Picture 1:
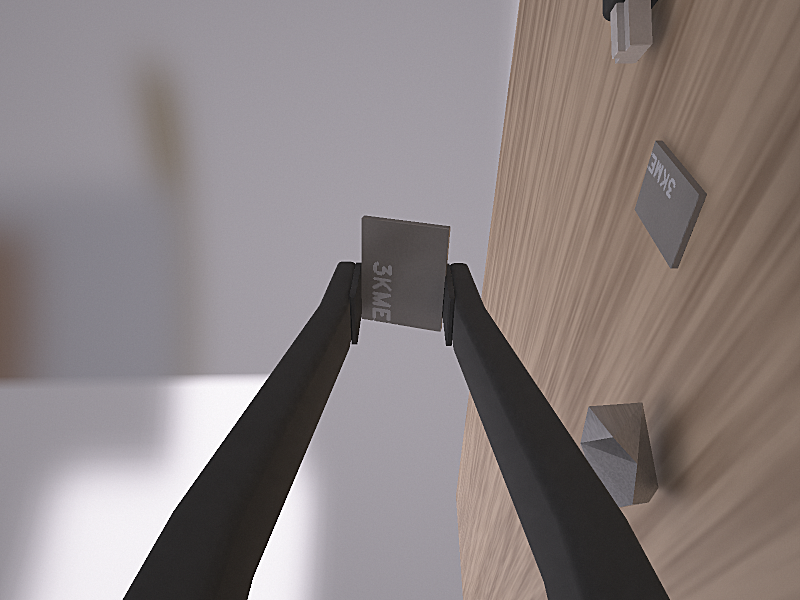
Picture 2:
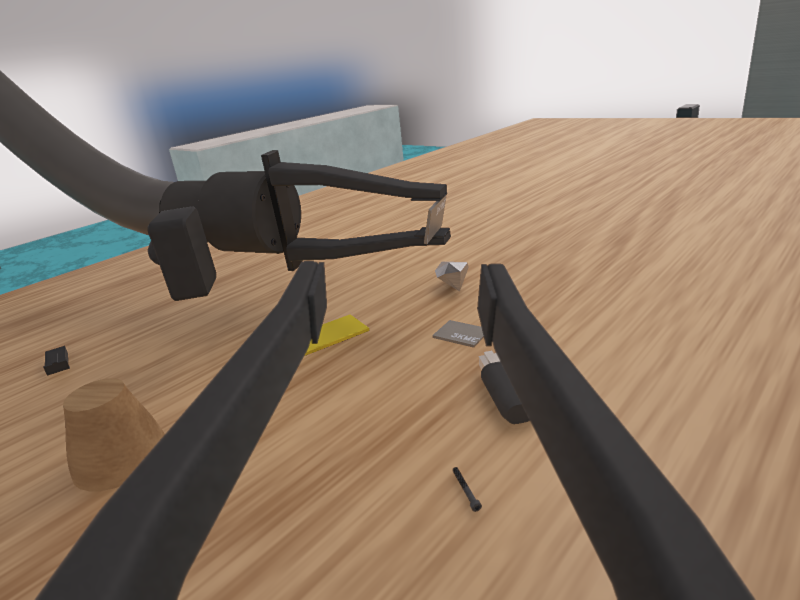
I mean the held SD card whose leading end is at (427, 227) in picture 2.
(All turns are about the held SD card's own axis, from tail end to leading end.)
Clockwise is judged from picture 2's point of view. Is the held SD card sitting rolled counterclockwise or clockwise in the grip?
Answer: Clockwise

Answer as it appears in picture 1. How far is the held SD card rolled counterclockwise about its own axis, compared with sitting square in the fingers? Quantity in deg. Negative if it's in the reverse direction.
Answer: -14

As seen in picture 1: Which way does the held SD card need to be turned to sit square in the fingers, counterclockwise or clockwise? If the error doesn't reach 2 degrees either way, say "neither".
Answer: Counterclockwise

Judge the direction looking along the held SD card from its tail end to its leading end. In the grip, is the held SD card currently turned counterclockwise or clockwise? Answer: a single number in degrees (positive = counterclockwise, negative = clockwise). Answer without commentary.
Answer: +14
